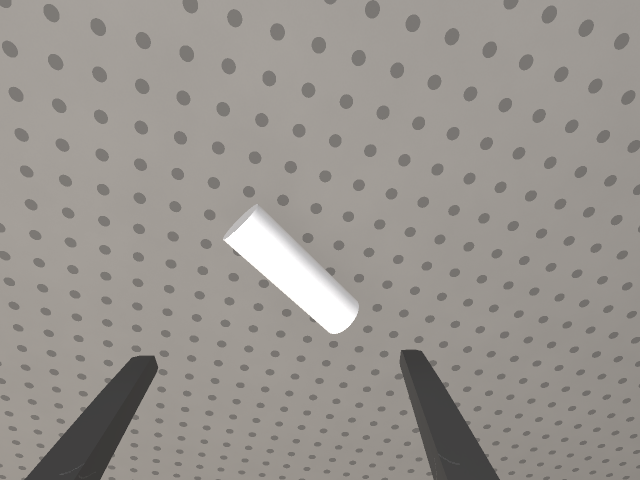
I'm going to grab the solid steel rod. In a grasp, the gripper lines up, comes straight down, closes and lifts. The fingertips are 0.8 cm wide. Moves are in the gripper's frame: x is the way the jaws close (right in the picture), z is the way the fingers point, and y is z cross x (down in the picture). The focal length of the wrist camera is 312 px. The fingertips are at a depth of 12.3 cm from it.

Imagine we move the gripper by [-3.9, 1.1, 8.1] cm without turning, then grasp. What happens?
A finger hits the solid steel rod on the way in.

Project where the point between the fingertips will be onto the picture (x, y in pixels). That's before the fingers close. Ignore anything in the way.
[232, 274]

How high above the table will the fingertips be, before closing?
0.9 cm

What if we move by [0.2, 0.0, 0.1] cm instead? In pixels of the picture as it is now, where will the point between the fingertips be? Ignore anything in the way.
[285, 356]

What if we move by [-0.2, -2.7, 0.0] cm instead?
[266, 303]

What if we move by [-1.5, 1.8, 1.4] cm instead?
[252, 365]

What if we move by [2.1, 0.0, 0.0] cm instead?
[332, 357]
